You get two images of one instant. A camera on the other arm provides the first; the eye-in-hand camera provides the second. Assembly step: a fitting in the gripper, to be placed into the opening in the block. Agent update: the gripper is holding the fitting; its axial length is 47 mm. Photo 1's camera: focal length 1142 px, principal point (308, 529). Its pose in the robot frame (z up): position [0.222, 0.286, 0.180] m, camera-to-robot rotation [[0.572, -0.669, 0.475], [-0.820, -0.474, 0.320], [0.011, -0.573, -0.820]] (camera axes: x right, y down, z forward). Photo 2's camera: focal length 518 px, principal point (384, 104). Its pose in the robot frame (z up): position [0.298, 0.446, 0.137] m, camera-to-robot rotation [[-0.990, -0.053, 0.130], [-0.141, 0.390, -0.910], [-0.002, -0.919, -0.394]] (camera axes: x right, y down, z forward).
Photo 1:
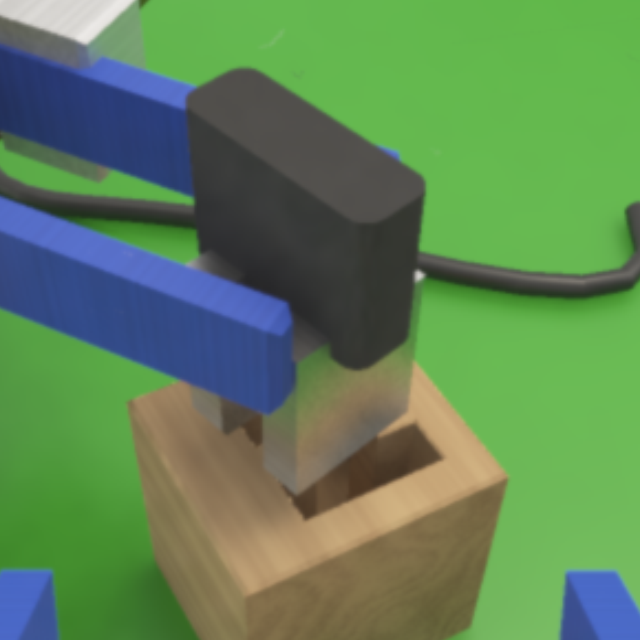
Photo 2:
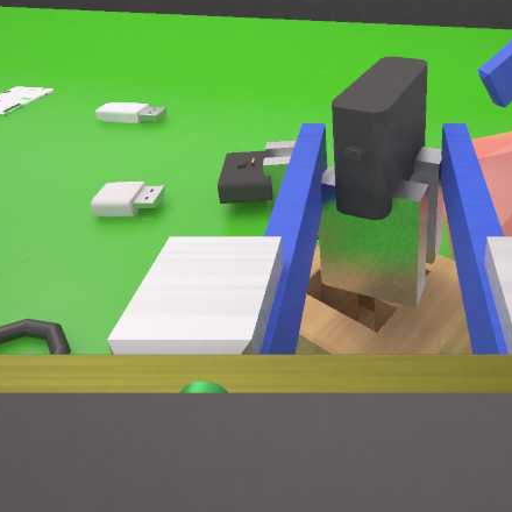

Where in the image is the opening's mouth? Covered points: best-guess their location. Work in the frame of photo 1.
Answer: (336, 433)
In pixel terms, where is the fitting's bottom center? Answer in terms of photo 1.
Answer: (299, 414)
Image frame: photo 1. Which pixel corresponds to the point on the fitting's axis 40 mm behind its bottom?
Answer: (301, 190)
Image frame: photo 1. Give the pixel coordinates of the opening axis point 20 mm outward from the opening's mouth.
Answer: (340, 340)
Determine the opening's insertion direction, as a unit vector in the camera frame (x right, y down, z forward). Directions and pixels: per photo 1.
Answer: [-0.01, 0.57, 0.82]
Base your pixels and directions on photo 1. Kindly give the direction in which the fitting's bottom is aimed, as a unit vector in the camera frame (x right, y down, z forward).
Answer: [-0.01, 0.57, 0.82]
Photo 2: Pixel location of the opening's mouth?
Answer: (365, 278)
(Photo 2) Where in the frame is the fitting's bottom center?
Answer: (384, 265)
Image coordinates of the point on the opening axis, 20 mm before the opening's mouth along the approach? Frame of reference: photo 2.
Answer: (364, 211)
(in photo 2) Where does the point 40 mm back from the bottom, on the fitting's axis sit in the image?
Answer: (384, 111)
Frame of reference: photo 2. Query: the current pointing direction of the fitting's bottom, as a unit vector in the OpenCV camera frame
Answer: [0.00, 0.92, 0.39]
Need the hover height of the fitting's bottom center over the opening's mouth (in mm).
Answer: 7.3 mm
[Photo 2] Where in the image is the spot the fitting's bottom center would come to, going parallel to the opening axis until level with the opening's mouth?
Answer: (384, 289)
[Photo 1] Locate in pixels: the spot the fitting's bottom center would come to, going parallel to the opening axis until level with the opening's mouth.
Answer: (299, 445)
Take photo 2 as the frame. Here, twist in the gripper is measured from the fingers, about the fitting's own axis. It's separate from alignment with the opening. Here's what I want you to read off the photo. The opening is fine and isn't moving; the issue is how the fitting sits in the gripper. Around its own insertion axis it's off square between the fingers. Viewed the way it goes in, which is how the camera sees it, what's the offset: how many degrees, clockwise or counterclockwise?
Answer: 19.5 degrees clockwise
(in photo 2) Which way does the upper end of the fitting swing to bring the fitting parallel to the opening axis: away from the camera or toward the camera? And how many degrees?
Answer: 0.0 degrees
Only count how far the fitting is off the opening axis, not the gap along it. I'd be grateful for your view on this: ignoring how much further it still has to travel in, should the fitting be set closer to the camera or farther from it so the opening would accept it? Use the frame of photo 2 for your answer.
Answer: farther
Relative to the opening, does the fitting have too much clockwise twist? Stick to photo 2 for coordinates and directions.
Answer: No.
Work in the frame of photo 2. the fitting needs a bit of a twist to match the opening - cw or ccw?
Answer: cw
